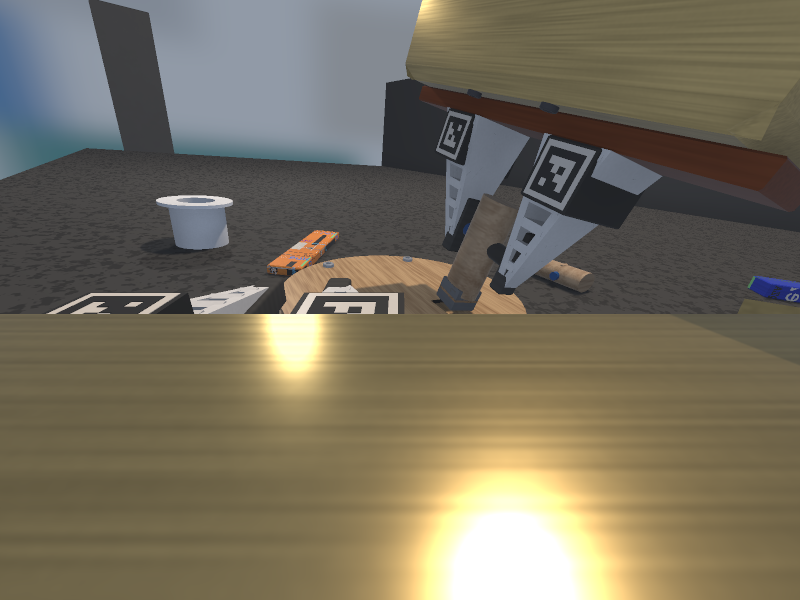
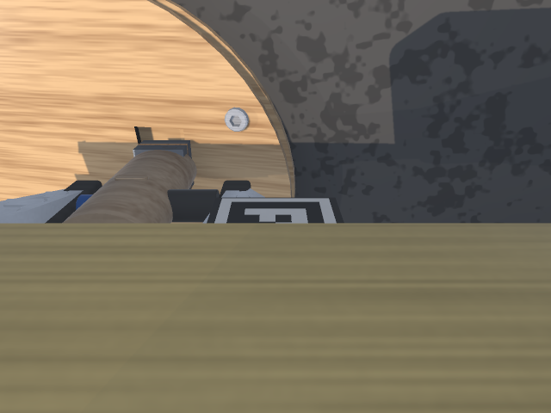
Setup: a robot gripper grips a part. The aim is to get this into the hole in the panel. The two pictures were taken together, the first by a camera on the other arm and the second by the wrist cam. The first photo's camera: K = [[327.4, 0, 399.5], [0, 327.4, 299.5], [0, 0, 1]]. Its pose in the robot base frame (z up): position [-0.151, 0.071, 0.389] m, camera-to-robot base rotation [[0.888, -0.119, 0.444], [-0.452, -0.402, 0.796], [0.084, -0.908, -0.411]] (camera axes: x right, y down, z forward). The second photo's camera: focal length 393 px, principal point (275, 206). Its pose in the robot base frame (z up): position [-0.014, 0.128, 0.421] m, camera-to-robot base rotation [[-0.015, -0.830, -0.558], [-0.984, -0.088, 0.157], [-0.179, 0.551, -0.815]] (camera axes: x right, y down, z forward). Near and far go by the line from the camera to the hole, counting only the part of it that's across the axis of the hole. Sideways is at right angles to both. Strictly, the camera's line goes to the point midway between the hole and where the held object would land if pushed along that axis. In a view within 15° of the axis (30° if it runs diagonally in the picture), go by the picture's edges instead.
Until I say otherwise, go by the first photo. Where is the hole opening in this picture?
(452, 304)

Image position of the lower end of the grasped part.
(454, 302)

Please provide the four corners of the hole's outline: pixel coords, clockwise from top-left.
(430, 300), (455, 297), (474, 309), (448, 313)

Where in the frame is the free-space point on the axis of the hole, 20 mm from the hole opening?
(459, 263)

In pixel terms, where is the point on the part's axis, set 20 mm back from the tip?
(472, 263)

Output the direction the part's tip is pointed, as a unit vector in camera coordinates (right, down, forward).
[-0.31, 0.83, 0.47]

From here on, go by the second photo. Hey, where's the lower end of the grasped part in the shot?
(170, 161)

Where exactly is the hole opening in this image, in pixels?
(163, 151)

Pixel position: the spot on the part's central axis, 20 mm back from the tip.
(149, 188)

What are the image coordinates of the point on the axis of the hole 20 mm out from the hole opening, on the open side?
(129, 187)

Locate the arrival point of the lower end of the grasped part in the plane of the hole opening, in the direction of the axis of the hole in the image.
(173, 157)

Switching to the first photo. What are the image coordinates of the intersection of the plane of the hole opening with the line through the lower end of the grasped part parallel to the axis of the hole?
(453, 308)

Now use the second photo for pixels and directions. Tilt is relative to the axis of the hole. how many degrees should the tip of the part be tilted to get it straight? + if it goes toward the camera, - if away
+14.0°

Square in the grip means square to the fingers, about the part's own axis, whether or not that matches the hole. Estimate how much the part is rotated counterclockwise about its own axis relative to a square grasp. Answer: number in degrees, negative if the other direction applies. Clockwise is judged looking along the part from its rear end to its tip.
0.0

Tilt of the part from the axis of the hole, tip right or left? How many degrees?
0.8° left
